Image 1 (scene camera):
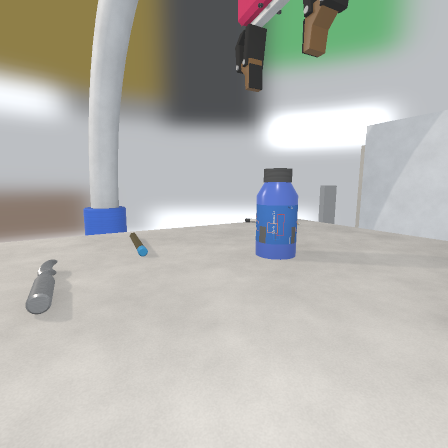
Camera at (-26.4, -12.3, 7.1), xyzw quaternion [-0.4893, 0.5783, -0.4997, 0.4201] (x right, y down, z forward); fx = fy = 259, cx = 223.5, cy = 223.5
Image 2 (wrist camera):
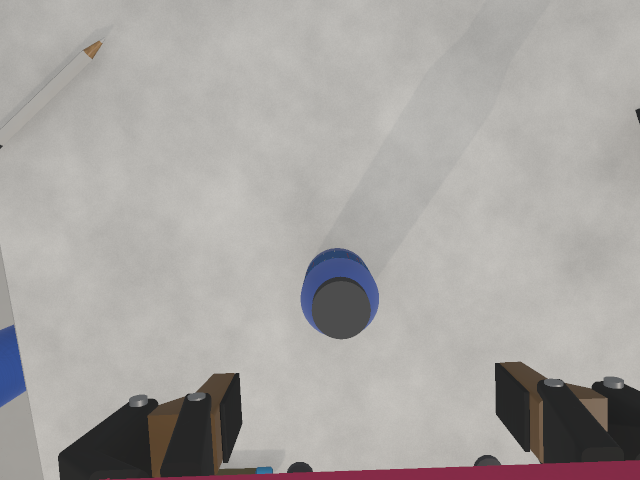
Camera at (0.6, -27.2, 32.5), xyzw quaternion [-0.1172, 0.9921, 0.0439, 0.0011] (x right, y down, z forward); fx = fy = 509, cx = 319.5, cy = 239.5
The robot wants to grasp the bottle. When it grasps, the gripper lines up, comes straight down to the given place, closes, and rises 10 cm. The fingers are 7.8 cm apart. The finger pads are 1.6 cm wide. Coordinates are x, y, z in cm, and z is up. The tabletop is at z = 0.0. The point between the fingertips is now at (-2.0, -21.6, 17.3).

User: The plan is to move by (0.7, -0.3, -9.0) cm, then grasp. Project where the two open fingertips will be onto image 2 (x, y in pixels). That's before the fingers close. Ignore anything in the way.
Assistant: (258, 315) and (420, 308)

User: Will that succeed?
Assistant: Yes

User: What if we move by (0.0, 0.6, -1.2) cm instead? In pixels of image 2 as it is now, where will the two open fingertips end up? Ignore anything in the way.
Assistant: (243, 399) and (478, 390)
